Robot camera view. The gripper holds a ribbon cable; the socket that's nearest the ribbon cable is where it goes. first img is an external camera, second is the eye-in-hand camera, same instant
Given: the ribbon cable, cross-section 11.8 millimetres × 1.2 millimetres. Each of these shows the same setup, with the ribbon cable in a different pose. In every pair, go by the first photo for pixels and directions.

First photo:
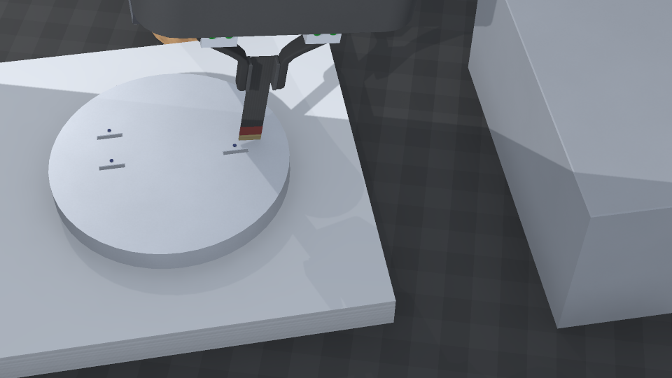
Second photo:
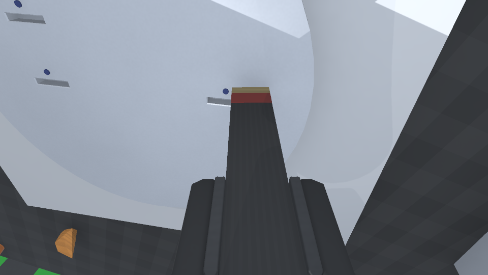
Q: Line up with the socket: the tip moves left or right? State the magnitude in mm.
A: 7.7 mm left
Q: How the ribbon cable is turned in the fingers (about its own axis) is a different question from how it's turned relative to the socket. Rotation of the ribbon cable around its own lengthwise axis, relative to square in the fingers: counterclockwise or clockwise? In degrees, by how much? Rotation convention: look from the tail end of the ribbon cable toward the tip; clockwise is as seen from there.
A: 0°
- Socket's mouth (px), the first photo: (235, 151)
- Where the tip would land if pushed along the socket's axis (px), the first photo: (249, 140)
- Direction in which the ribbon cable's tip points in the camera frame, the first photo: [-0.17, 0.66, 0.73]

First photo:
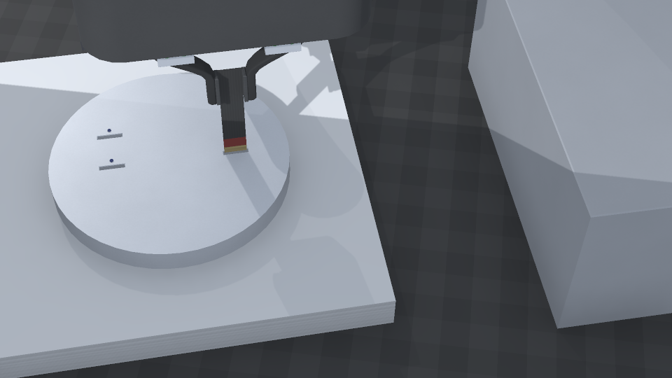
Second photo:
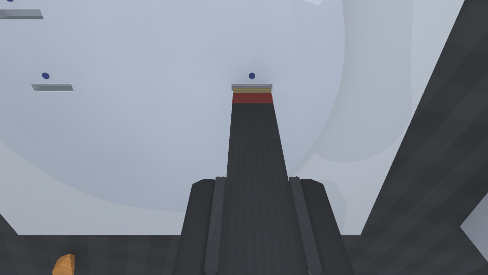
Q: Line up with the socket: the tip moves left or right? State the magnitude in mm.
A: 0.0 mm
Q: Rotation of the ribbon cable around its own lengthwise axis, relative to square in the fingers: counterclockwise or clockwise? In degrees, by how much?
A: 0°
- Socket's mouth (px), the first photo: (235, 151)
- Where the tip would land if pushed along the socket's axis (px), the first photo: (235, 151)
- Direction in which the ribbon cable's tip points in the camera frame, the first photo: [-0.02, 0.64, 0.76]
